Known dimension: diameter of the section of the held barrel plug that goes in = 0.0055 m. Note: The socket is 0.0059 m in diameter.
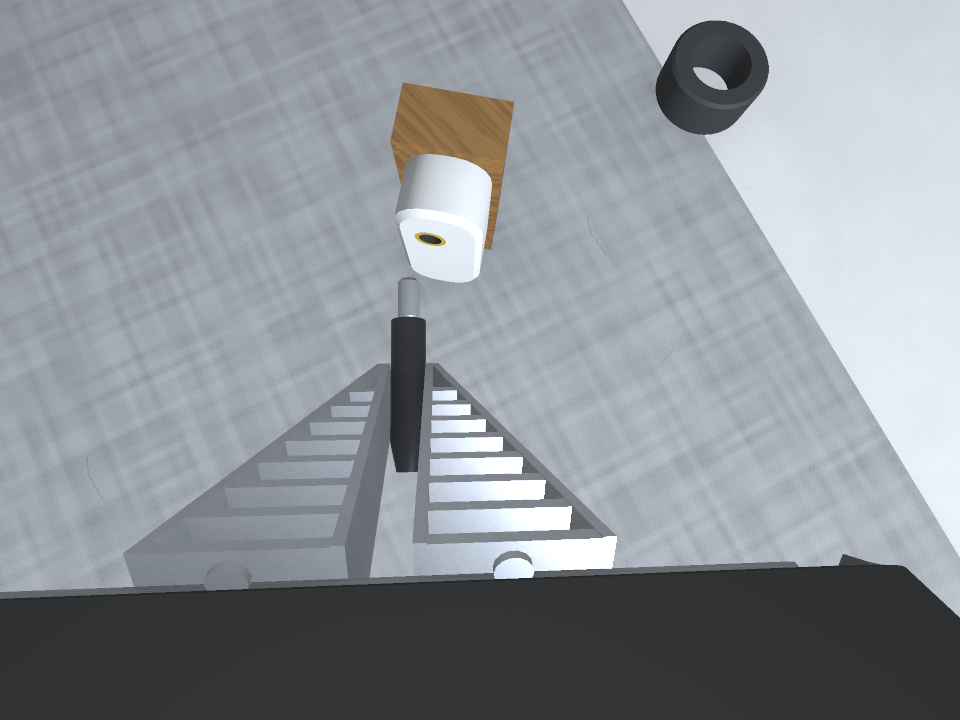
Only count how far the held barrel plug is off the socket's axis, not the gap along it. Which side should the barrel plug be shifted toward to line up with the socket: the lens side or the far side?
the lens side
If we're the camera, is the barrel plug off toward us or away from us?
away from us
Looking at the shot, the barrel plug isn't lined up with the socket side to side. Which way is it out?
Left
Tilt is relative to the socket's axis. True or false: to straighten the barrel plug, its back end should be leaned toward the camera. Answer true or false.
false
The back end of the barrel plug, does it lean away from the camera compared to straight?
No
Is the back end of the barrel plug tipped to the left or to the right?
right
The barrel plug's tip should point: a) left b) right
b
